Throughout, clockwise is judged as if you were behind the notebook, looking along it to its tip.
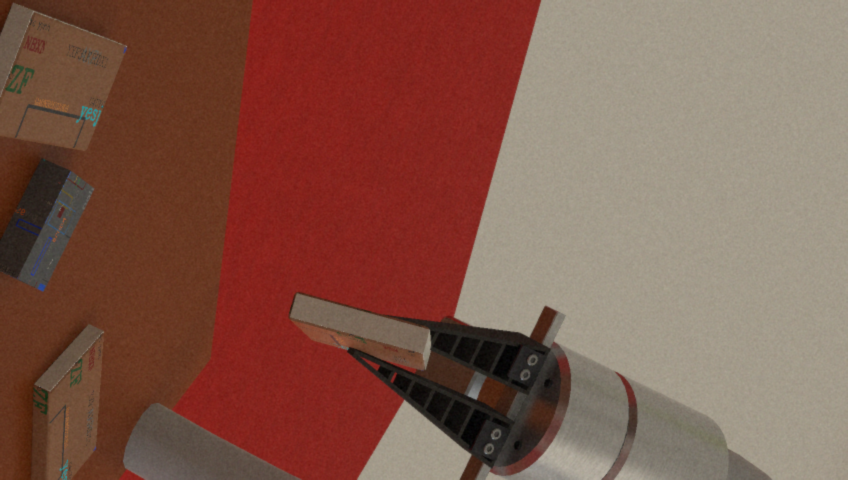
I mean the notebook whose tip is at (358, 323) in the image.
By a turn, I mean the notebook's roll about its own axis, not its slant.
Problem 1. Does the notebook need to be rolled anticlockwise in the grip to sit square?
yes
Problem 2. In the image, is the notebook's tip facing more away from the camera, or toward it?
toward
